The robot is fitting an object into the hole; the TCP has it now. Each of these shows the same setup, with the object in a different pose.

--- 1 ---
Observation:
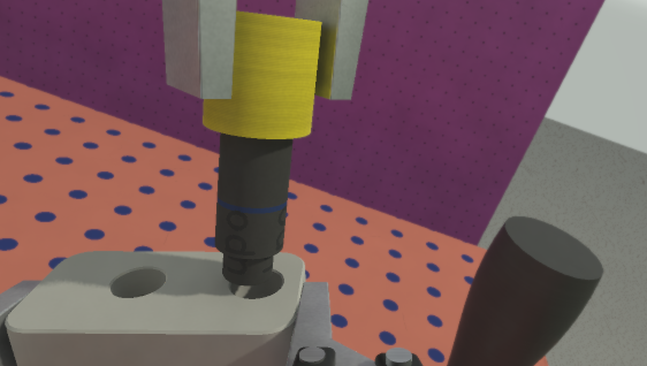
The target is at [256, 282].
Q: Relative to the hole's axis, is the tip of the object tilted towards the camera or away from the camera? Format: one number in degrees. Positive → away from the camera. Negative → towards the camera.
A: -4
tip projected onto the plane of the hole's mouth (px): [248, 282]
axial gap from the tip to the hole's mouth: 2 mm

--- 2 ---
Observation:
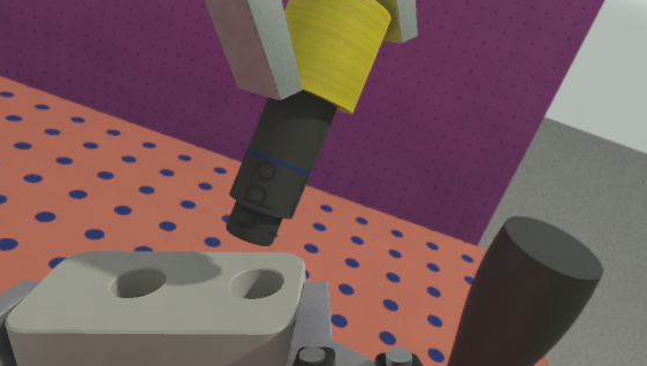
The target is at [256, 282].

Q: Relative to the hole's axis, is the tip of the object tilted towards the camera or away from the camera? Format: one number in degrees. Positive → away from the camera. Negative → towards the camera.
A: -14
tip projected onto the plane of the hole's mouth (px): [251, 278]
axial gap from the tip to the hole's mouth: 12 mm

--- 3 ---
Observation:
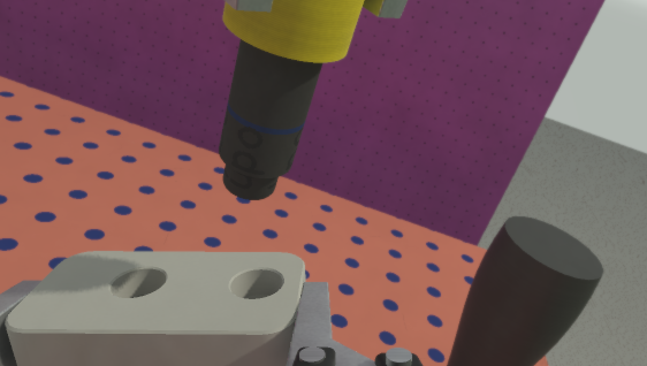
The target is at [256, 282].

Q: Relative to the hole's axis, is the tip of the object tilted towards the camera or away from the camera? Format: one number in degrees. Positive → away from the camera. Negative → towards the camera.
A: 16
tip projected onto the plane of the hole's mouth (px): [256, 281]
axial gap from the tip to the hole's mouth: 26 mm

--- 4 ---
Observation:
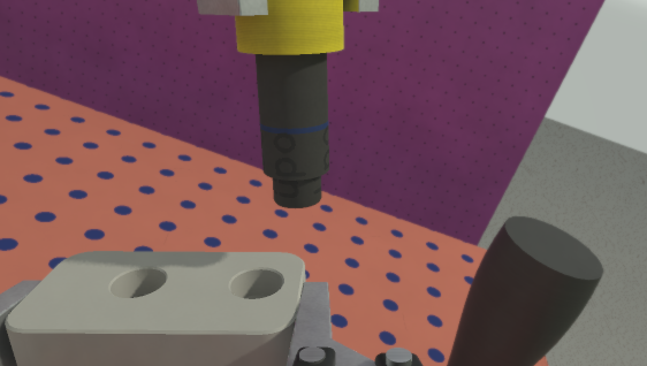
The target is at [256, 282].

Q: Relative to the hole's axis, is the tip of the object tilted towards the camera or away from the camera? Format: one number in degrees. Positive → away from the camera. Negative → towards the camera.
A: -3
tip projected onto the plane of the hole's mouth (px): [300, 262]
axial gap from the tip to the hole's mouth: 18 mm

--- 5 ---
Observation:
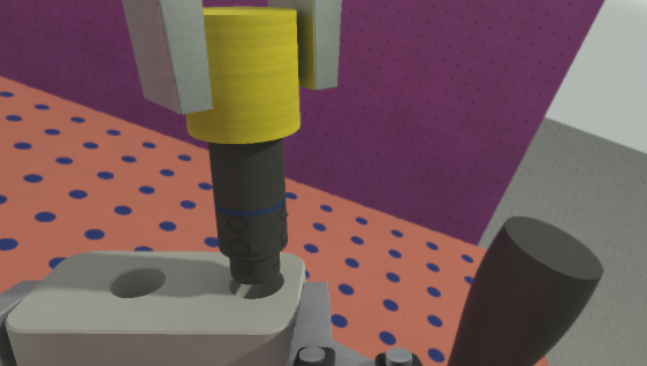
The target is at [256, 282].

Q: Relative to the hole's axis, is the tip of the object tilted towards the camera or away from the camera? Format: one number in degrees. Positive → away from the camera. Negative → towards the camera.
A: 0
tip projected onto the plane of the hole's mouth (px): [256, 282]
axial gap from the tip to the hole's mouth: 3 mm
